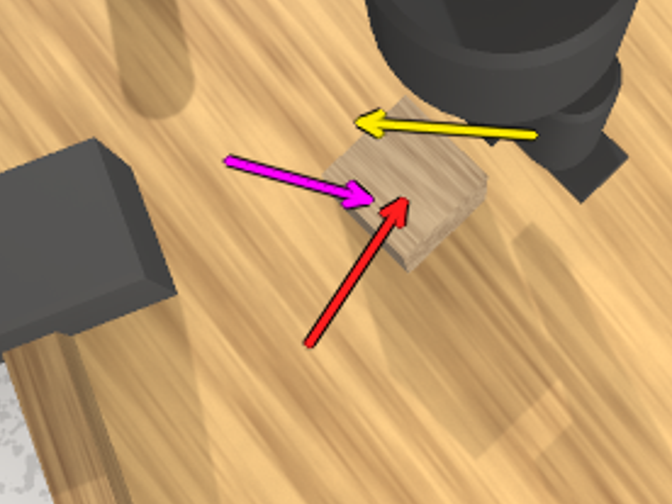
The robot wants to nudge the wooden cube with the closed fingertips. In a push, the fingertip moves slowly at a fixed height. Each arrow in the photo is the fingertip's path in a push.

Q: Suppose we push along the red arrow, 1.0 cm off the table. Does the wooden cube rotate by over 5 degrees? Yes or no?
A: No
